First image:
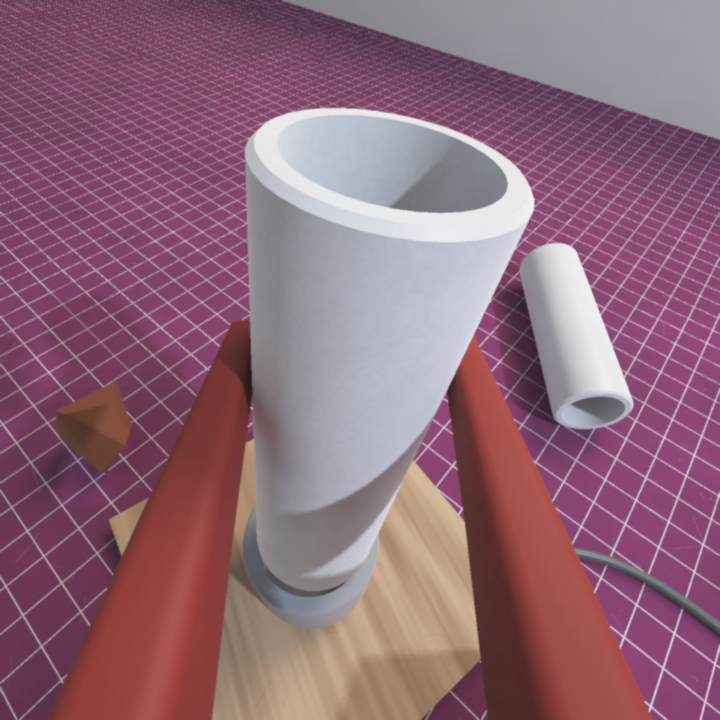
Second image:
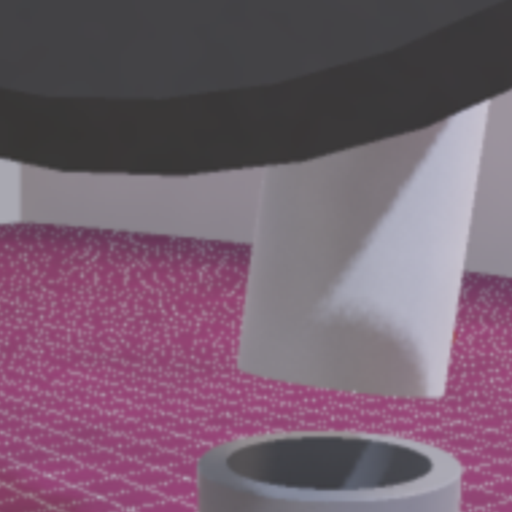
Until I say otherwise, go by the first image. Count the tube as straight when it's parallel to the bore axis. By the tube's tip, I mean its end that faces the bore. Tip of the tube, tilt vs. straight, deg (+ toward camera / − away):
5°
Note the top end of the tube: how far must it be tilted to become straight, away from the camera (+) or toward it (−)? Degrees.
-5°
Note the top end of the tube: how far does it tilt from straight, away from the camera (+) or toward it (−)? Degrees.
5°
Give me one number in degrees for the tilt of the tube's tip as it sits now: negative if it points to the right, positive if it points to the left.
+6°
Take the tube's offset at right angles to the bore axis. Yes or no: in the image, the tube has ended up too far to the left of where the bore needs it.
No
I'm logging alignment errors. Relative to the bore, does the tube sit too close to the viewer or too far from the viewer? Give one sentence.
It sits too close to the viewer.
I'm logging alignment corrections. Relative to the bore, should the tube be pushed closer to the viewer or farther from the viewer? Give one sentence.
It should be pushed farther from the viewer.
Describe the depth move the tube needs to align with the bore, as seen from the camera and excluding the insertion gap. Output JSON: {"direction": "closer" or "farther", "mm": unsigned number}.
{"direction": "farther", "mm": 1.5}
